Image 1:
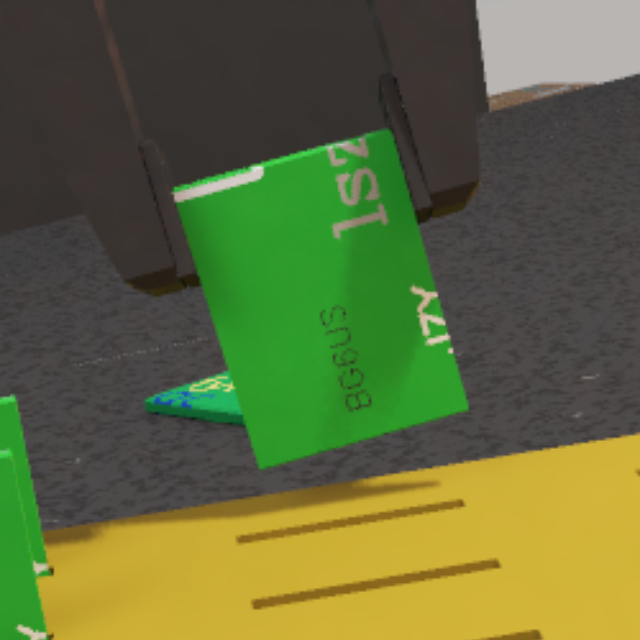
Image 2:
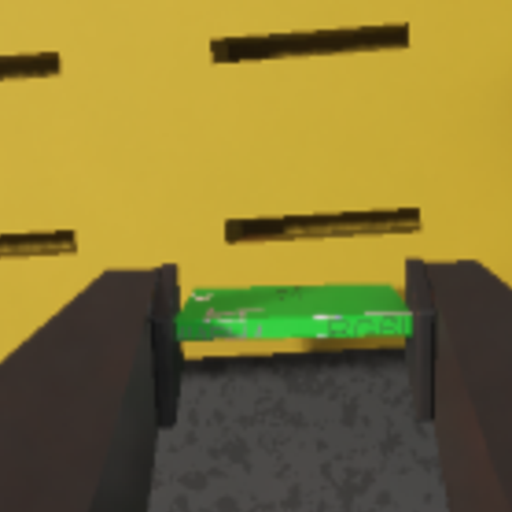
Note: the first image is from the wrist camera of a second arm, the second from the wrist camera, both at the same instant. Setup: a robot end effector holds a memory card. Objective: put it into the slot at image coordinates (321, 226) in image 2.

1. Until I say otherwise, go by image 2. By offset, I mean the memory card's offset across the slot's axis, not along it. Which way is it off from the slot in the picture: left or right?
Left
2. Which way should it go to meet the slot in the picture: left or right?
Right
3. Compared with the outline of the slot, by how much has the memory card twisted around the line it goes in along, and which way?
Clockwise, 3°.
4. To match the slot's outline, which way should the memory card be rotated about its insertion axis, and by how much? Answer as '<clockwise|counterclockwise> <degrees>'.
counterclockwise 3
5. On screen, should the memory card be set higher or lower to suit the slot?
higher
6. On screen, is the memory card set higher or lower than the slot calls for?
lower
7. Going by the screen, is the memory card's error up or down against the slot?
The error is down on the screen.
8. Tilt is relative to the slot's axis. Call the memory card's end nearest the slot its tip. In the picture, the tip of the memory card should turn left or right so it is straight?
right
